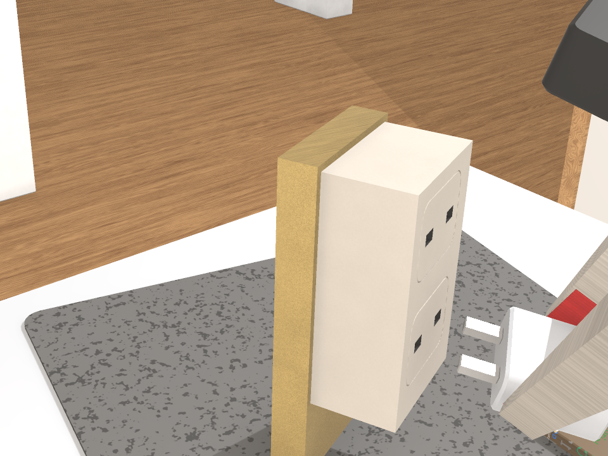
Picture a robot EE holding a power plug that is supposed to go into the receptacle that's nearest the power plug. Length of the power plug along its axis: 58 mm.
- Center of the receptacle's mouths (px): [427, 330]

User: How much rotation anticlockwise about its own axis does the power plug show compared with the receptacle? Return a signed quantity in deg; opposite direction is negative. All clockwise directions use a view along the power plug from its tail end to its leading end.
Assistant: 8

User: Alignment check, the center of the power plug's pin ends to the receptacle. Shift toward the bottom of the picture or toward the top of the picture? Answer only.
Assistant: Up

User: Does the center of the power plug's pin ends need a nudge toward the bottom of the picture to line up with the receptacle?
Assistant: No
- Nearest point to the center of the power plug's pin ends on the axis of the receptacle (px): [461, 340]
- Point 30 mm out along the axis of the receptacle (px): [501, 352]

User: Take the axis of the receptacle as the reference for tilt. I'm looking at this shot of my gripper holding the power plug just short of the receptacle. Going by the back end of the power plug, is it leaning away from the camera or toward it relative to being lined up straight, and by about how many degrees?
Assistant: Away from the camera, 21°

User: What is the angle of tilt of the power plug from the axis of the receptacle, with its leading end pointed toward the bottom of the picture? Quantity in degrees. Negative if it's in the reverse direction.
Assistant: -1
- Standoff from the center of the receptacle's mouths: 14.1 mm
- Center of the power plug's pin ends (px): [461, 343]
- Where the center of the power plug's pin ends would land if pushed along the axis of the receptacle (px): [427, 333]
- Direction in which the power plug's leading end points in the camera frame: [-0.95, -0.30, 0.04]
